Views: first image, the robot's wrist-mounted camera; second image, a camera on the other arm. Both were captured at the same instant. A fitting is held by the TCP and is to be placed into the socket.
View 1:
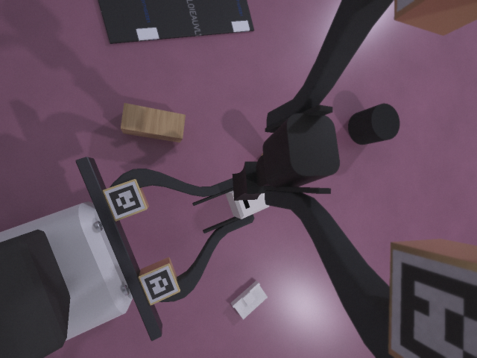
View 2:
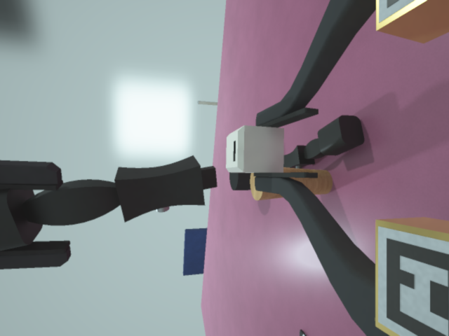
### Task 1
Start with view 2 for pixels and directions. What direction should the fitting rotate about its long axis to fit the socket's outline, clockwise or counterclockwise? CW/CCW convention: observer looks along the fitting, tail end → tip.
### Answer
Counterclockwise

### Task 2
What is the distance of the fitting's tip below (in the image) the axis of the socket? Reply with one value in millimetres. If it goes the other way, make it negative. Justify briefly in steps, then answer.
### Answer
Tip at (215, 176), socket at (234, 151)
Gap along the axis ≈ 6.9 mm
Pushed straight in, it lands at (235, 176)
Its miss has a component of 25.6 px toward the bottom of the picture
Scale that way ≈ 2.91 px/mm
Offset = 25.6 / 2.91 = 8.8 mm
So: 8.8

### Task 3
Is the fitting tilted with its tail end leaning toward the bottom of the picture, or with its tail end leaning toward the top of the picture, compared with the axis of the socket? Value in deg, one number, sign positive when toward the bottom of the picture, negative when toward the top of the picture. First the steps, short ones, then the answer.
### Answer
Tip at (215, 176)
50 mm back along its center line: (44, 207)
If it were straight, that would be at (43, 173)
The difference has a component of 34.2 px toward the bottom of the picture
At about 3.53 px/mm, that's 34.2 / 3.53 = 9.7 mm
Its tail end leans asin(9.7 / 50) = 11° that way, so its tip points toward the top of the picture
So: 11

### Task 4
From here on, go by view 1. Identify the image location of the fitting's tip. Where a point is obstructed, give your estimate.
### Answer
(241, 188)

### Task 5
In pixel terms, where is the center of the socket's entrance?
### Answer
(245, 202)

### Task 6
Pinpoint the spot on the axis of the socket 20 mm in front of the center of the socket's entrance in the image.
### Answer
(260, 205)

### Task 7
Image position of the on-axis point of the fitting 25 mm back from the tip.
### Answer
(256, 179)

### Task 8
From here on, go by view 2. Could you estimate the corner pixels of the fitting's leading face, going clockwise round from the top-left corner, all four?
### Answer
(213, 165), (215, 167), (217, 187), (215, 184)

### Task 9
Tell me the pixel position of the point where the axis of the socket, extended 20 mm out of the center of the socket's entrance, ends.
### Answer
(175, 148)

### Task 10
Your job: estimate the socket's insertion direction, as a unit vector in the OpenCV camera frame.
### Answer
[0.97, 0.03, 0.25]

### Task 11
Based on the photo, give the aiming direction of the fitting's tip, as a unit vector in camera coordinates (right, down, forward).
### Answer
[0.95, -0.17, 0.25]

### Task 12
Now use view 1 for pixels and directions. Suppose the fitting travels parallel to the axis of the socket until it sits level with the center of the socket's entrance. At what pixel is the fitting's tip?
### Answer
(237, 188)
